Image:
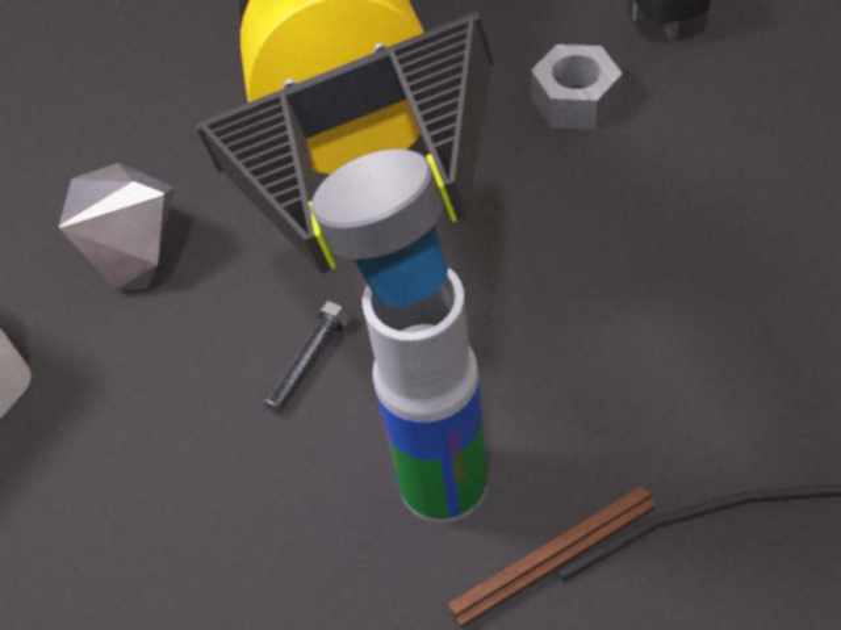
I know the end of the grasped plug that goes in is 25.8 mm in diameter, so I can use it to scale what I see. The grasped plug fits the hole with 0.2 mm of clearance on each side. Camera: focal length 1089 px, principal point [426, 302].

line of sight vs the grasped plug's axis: 55 deg
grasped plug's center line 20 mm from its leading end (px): [387, 227]
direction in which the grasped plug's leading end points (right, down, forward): [0.31, 0.74, 0.59]
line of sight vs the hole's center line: 36 deg
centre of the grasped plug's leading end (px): [410, 280]
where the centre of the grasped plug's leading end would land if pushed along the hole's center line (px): [413, 297]
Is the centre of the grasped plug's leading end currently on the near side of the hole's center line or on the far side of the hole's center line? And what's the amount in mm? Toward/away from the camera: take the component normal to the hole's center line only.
near side, 0.1 mm
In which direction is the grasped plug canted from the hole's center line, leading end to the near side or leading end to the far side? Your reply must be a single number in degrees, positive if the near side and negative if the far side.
17
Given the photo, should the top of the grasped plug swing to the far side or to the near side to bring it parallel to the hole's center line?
near side
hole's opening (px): [413, 297]
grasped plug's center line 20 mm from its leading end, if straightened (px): [403, 238]
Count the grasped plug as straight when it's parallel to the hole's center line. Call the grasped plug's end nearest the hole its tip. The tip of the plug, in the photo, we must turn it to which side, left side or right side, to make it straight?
left
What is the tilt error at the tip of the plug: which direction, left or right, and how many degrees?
Right, 11°
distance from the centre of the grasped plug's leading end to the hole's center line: 0.1 mm
